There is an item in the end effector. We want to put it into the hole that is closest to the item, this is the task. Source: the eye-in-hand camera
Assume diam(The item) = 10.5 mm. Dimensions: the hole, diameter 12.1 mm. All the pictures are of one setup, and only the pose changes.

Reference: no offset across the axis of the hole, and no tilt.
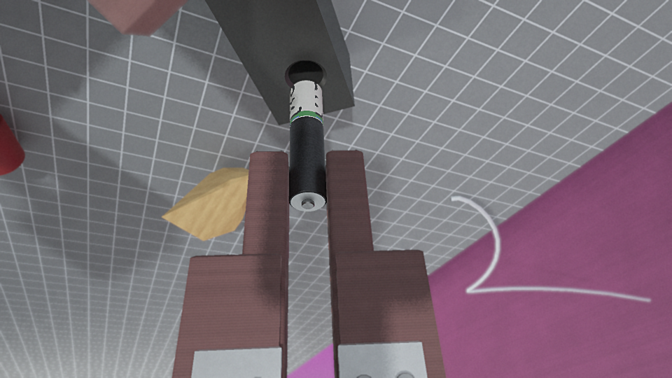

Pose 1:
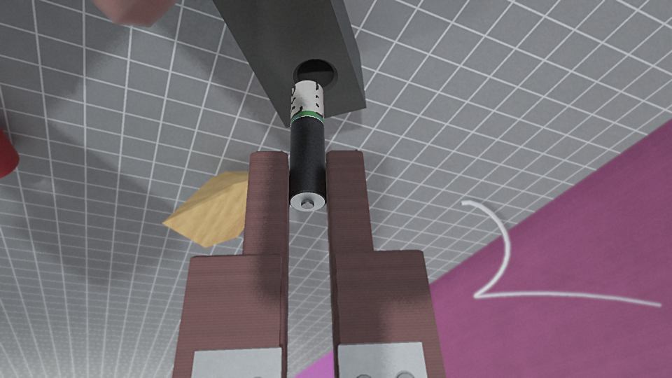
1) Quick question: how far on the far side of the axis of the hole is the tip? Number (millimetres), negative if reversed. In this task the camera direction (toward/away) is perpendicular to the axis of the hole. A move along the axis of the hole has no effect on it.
6
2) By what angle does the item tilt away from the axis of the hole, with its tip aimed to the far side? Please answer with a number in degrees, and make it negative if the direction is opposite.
0
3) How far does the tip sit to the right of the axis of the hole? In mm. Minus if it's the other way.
-3
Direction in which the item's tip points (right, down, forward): [-0.04, -0.82, 0.58]

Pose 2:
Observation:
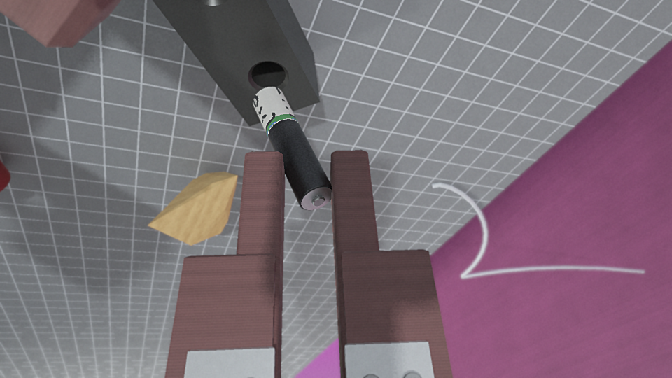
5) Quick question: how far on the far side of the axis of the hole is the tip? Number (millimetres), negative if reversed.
-3
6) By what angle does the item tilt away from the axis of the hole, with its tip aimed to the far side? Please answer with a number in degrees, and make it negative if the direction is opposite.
3
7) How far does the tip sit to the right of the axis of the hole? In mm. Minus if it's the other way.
0
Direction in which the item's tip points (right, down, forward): [-0.39, -0.74, 0.55]

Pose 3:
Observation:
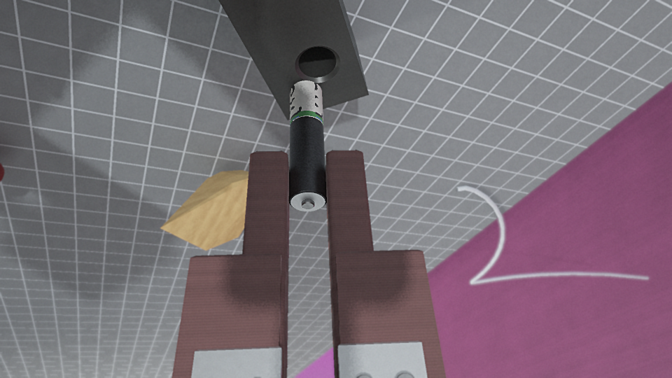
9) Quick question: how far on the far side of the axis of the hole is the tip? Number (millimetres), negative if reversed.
10
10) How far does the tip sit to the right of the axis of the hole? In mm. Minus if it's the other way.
-5
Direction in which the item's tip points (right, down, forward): [-0.05, -0.82, 0.58]

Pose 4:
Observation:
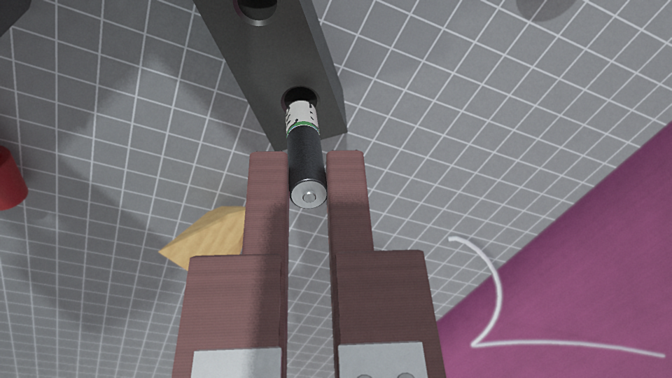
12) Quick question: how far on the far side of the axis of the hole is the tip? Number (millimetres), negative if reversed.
-2
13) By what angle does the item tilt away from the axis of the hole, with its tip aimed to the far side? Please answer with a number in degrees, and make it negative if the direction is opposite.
7
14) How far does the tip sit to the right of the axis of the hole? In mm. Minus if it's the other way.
0
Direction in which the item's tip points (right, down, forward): [-0.11, -0.63, 0.77]

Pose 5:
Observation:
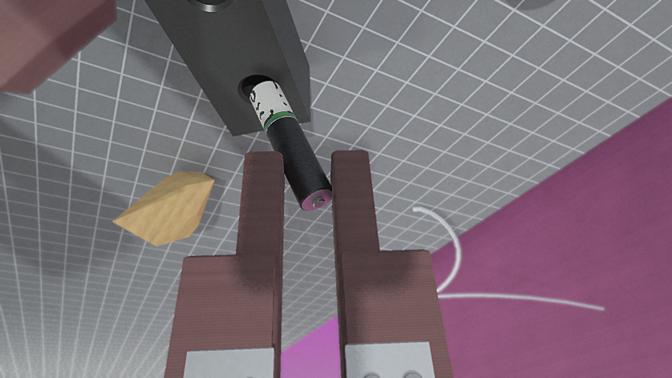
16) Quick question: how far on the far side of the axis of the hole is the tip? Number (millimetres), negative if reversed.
-3
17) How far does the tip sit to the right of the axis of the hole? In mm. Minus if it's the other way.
2
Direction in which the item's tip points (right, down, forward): [-0.41, -0.78, 0.47]

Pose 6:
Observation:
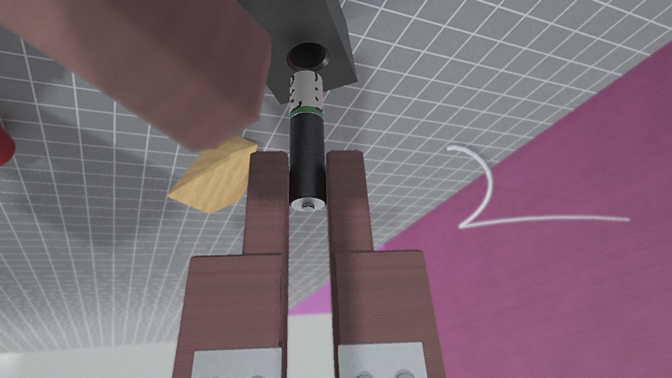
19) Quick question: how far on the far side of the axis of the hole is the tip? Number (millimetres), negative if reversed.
0
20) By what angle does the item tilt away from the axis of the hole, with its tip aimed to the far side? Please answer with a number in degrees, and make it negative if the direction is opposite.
1
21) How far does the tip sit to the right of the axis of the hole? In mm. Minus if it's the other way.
-2
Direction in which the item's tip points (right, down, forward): [-0.04, -0.90, 0.44]

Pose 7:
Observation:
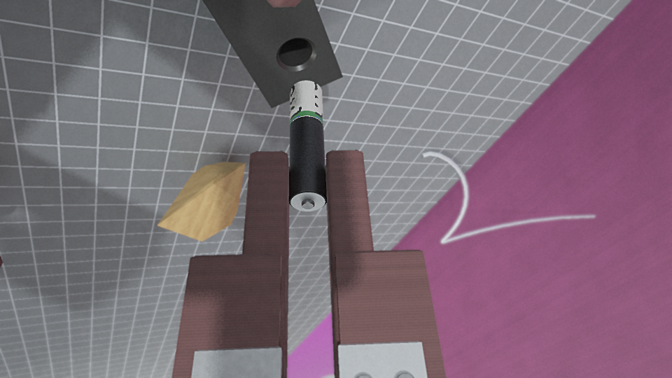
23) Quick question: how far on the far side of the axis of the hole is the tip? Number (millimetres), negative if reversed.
1
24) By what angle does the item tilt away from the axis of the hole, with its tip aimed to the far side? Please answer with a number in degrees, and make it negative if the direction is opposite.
5
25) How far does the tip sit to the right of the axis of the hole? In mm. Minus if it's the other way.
-1
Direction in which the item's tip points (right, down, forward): [-0.05, -0.82, 0.58]
